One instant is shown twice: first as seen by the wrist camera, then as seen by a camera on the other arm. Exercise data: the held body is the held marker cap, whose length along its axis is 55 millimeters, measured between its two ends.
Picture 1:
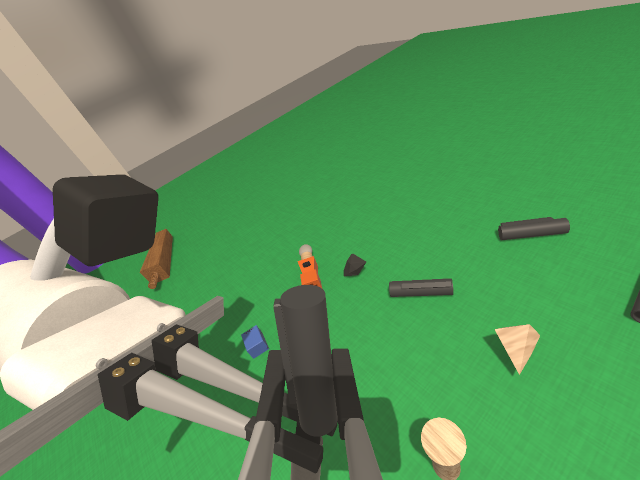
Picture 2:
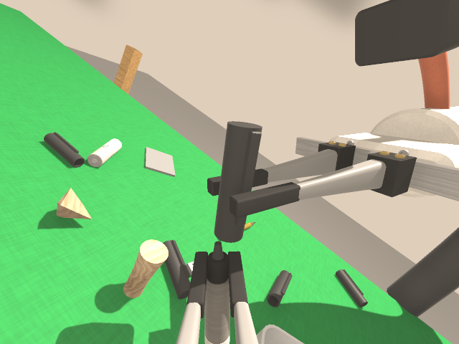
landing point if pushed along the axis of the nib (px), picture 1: (318, 422)

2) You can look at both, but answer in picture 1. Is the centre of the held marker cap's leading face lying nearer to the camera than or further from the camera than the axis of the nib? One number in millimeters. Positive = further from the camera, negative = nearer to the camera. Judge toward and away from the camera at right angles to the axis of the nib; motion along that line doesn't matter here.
-7

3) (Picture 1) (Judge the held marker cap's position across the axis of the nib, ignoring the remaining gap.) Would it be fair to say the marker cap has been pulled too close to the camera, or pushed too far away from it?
pulled
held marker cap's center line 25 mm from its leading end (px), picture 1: (312, 368)

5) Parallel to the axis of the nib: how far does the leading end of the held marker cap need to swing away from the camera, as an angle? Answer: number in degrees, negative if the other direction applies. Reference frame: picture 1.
-3.0

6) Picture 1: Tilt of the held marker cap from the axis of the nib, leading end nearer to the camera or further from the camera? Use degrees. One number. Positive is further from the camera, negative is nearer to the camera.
3.0
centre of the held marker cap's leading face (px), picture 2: (228, 233)
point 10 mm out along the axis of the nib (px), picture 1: (310, 386)

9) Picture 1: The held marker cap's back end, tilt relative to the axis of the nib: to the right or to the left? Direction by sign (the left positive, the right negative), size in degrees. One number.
8.5

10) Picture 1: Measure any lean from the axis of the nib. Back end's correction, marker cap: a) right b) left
a
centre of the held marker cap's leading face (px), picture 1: (318, 419)
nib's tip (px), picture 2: (218, 243)
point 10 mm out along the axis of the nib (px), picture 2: (218, 224)

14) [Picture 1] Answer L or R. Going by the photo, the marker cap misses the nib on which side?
R

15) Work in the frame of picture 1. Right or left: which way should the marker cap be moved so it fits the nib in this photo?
left
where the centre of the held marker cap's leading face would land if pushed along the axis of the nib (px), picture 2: (228, 236)
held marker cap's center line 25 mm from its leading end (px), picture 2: (235, 188)
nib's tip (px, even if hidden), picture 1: (309, 406)
